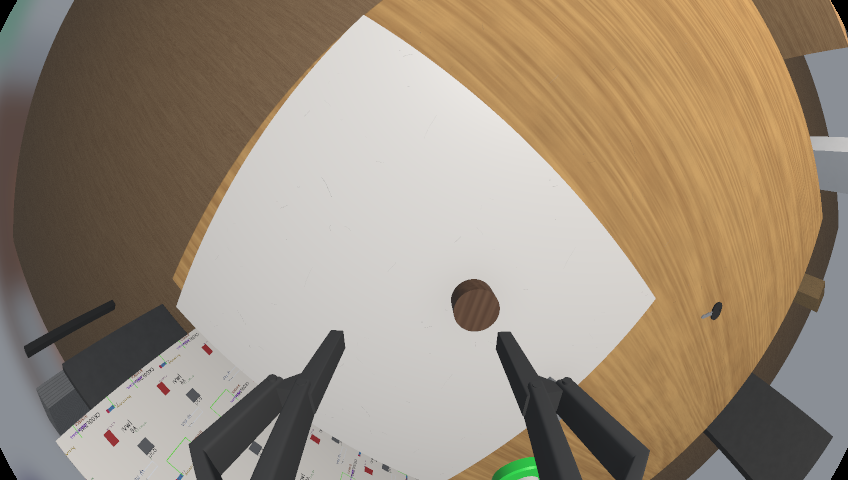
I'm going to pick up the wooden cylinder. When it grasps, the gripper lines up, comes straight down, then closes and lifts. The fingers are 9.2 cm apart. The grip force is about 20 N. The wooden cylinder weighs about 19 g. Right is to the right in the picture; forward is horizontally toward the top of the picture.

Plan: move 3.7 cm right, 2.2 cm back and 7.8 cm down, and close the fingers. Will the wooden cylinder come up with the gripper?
Yes

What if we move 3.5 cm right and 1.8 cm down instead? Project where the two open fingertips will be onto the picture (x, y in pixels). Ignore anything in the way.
(403, 328) and (539, 324)

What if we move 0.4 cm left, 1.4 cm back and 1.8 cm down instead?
(347, 343) and (483, 345)

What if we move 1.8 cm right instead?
(373, 341) and (524, 339)

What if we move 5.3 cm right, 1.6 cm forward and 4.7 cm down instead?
(431, 290) and (550, 287)
